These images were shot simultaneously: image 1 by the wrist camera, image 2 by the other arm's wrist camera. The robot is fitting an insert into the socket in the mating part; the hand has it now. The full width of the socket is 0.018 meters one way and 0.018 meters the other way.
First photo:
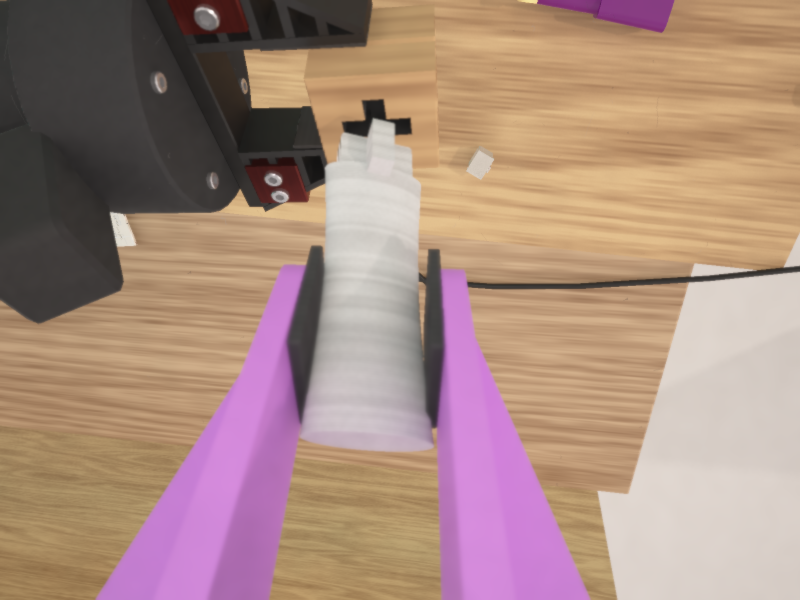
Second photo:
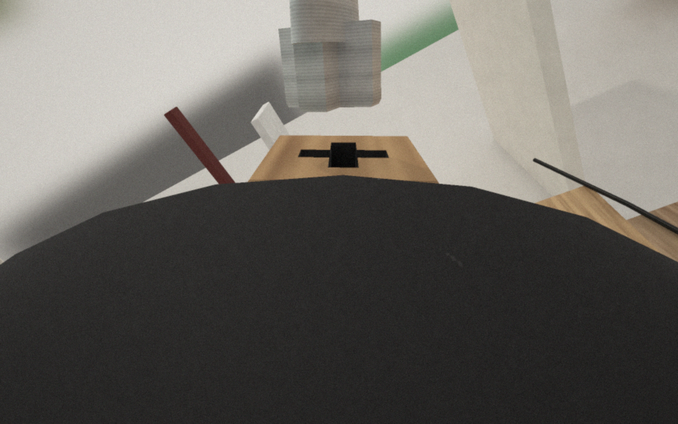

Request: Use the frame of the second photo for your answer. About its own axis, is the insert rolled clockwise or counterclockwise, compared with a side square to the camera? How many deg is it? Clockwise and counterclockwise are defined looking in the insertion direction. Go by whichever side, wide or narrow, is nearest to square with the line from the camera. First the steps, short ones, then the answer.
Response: Across its tip, its midline runs from x=295, y=105 to x=374, y=105
Square to the camera, that would run from x=289, y=108 to x=376, y=103
So it's rolled about 24° clockwise
So: clockwise, 24°
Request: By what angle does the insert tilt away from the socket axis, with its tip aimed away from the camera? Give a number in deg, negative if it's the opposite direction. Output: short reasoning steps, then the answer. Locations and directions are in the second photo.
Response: If it were straight, the insert would be seen about 81° from end-on
It's seen about 84° from end-on
Its back end leans 84 - 81 = 3° farther from the camera, so its tip points closer to the camera
So: -3
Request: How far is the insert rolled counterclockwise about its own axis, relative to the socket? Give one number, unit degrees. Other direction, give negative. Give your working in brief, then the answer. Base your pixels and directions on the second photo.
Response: Across its tip, its midline runs from x=295, y=105 to x=374, y=105
Matched to the socket, that would run from x=290, y=107 to x=376, y=103
So it's rolled about 22° clockwise
So: -22
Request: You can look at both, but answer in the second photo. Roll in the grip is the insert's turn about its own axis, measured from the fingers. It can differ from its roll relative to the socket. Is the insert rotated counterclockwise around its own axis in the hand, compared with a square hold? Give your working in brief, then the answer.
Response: Across its tip, its midline runs from x=295, y=105 to x=374, y=105
Square in the fingers, that would run from x=290, y=107 to x=376, y=103
So it's rolled about 16° clockwise
So: no
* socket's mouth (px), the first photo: x=377, y=128
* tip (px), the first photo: x=374, y=147
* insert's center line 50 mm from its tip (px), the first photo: x=371, y=316
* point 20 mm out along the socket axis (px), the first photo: x=373, y=185
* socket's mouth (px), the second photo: x=343, y=153
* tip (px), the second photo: x=333, y=105
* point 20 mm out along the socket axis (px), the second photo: x=344, y=45
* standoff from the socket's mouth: 9.5 mm
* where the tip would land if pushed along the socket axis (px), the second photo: x=333, y=153
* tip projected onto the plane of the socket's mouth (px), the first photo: x=376, y=121
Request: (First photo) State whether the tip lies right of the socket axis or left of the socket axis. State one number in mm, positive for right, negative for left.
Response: -0.3
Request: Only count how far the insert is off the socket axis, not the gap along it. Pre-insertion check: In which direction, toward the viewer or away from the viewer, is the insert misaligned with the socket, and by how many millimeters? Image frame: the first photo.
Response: Toward the viewer, 2.0 mm
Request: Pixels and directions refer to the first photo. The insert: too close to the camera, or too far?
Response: Too close
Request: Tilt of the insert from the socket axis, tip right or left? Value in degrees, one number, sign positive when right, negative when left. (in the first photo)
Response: -2
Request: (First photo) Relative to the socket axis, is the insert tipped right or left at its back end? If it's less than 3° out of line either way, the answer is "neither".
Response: neither
